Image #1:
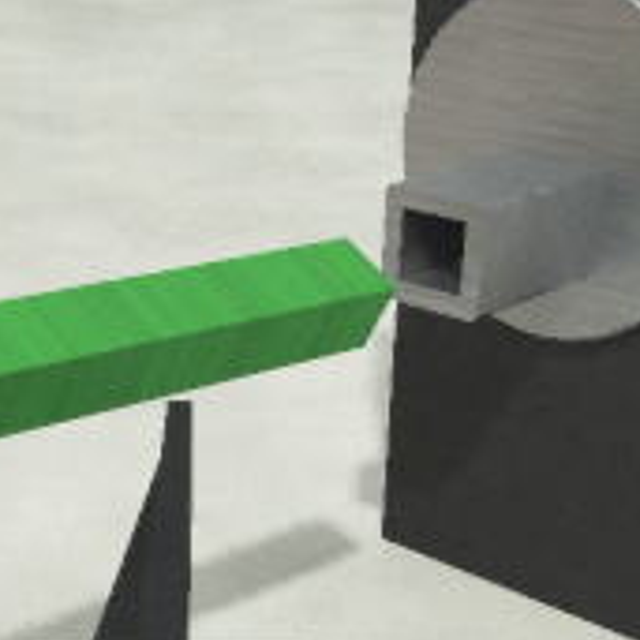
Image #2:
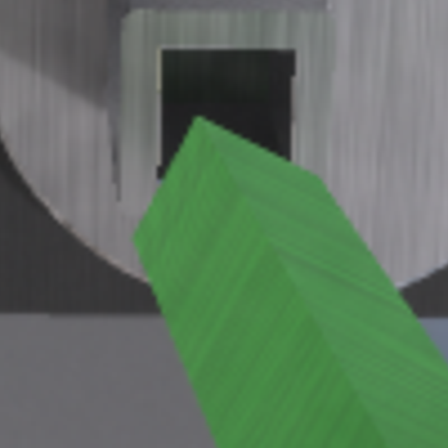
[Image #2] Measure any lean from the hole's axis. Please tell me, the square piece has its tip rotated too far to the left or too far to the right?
Too far to the left.

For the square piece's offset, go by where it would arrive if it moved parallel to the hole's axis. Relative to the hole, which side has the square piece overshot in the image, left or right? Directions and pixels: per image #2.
Left

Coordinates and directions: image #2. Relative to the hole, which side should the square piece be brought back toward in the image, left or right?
Right

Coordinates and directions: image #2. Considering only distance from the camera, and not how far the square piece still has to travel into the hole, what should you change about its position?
Move it closer to the camera

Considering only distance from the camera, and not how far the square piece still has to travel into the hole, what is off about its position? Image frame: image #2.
It is too far from the camera

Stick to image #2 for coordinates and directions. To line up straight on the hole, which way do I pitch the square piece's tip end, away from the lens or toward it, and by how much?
Toward the lens, 3°

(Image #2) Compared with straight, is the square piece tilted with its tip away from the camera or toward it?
It's tilted with its tip away from the camera.

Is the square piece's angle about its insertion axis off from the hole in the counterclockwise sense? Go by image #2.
No.

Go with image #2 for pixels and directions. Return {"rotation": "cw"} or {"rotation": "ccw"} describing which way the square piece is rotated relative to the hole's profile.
{"rotation": "cw"}
